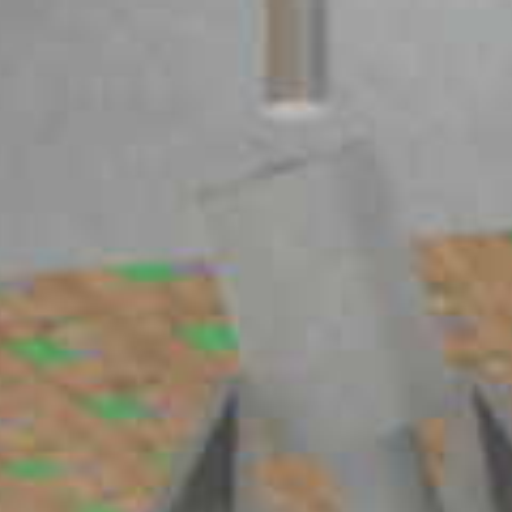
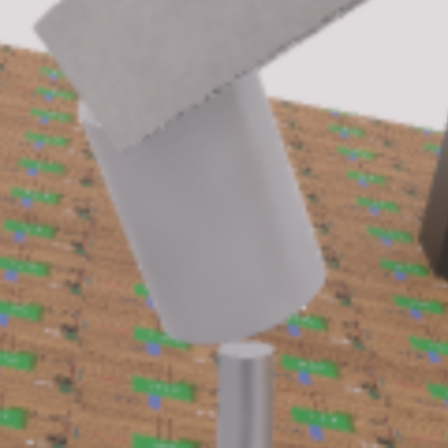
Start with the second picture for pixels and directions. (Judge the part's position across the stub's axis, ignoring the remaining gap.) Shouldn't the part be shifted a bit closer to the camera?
Yes

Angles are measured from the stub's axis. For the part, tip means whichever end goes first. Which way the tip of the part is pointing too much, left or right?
It points too much to the right.

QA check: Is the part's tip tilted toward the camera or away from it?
The tip is tilted 13° away from the camera.

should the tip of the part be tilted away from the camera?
no

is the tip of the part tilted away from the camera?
yes
